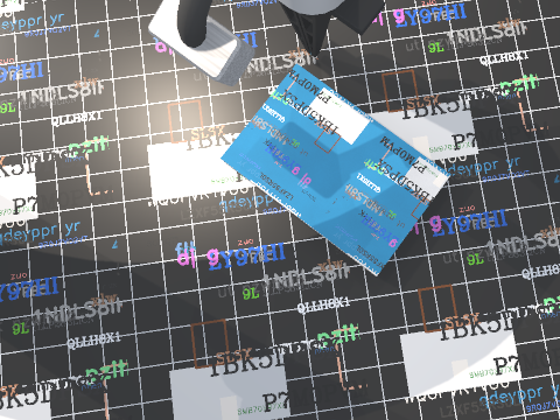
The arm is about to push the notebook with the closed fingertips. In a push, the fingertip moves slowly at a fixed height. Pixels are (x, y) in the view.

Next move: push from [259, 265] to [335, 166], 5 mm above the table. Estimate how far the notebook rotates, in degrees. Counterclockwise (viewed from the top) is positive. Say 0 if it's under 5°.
0
